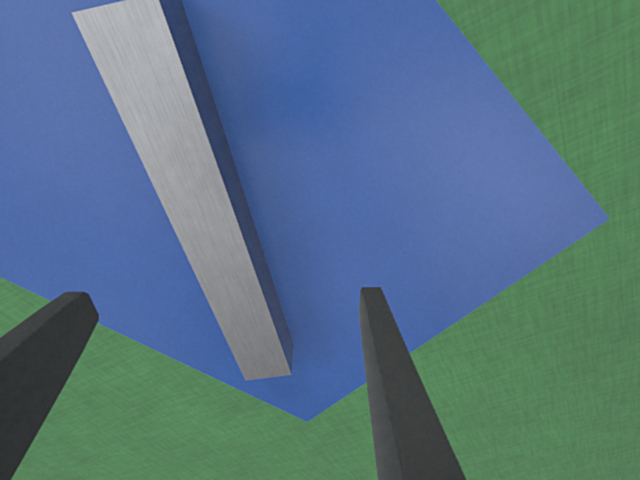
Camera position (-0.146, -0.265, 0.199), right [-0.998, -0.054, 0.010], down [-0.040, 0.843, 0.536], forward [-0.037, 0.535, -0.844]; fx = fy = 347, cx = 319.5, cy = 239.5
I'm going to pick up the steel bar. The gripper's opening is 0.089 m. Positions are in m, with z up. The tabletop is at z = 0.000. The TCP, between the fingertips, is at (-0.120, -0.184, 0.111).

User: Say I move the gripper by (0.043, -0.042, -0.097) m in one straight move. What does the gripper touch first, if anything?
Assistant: Nothing

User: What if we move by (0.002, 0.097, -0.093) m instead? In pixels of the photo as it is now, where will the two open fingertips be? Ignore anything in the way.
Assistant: (201, 314) and (327, 312)

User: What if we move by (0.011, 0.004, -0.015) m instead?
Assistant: (87, 282) and (323, 279)

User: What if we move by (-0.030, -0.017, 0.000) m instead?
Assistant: (177, 268) and (461, 263)

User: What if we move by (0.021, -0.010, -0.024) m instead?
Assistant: (64, 237) and (300, 233)
